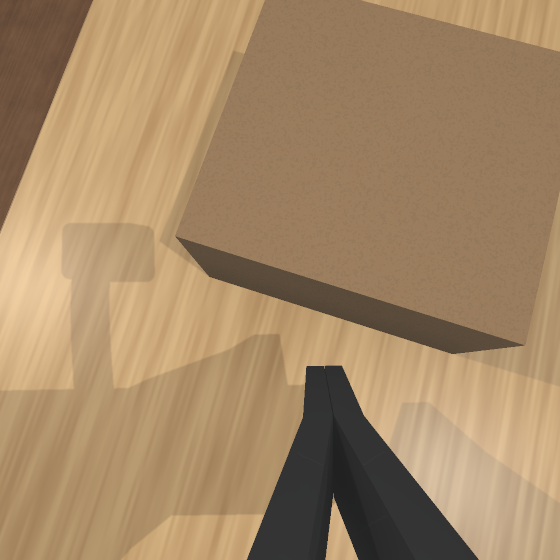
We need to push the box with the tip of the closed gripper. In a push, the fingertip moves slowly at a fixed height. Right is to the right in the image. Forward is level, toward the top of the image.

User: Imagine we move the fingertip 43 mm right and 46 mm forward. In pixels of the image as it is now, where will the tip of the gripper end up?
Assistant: (454, 254)

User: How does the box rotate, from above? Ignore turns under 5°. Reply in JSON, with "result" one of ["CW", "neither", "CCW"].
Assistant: {"result": "CCW"}
